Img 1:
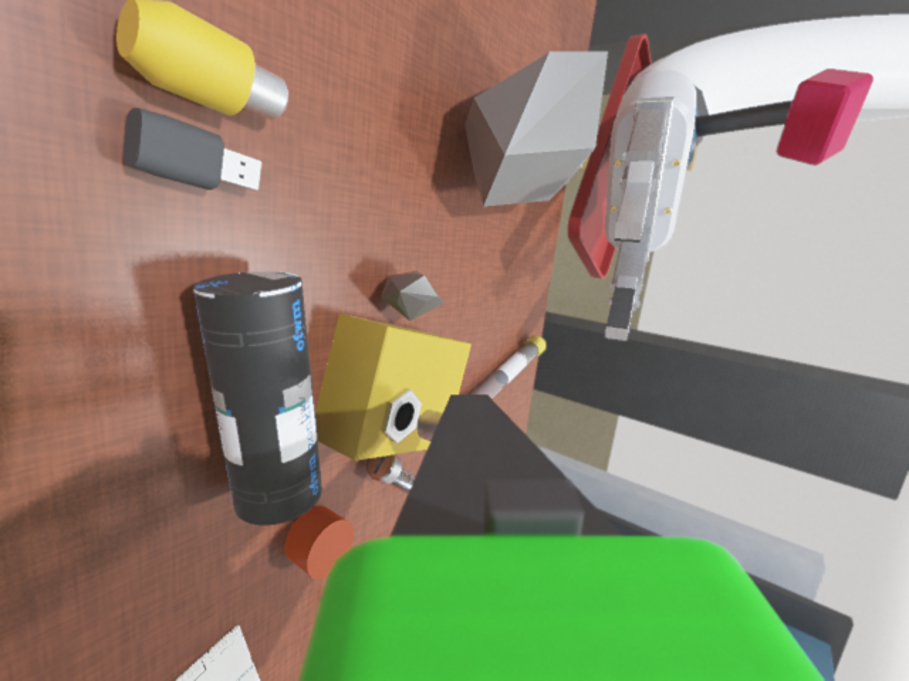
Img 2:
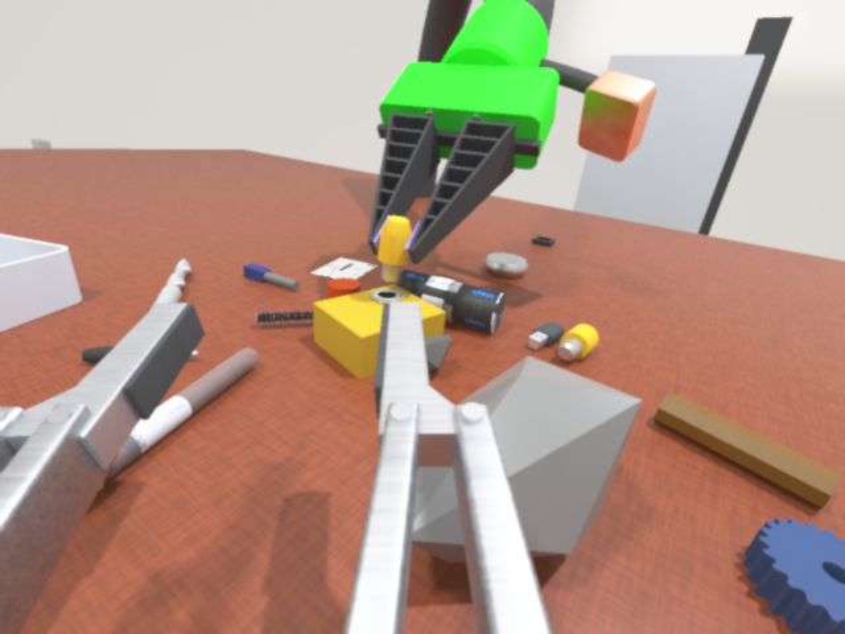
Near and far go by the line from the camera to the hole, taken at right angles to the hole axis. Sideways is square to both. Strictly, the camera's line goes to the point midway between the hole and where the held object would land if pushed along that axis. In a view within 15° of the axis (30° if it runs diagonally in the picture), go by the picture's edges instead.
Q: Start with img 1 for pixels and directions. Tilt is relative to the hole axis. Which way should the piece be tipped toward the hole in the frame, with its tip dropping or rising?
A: rising
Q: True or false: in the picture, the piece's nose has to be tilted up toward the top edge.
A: True
